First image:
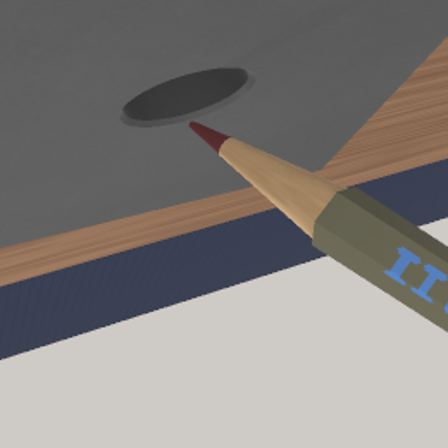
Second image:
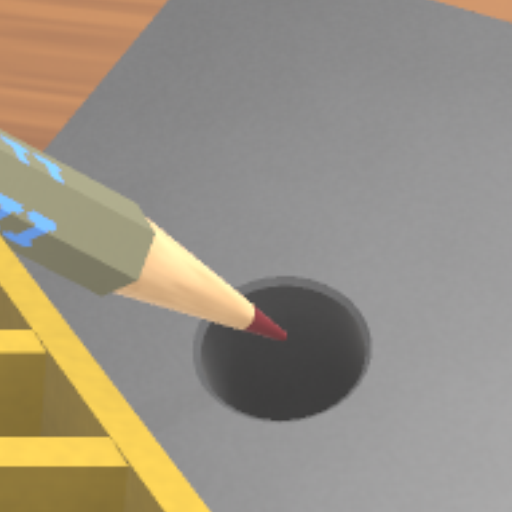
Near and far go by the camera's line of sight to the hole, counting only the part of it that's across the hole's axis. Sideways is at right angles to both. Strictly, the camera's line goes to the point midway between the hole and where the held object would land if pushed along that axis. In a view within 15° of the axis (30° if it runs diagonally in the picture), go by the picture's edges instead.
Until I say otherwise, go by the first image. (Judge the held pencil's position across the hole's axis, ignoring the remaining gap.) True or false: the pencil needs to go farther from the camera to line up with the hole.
True
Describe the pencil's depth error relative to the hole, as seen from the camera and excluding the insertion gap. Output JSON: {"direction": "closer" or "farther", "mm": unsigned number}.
{"direction": "closer", "mm": 1.3}
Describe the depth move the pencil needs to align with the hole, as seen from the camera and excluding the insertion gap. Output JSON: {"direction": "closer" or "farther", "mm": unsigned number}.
{"direction": "farther", "mm": 1.3}
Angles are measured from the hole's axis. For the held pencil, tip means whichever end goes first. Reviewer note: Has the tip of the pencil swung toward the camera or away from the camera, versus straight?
The tip has swung 14° away from the camera.
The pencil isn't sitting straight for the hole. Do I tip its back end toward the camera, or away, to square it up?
Away
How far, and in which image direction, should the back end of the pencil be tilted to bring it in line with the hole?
30° to the left
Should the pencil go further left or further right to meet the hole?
right
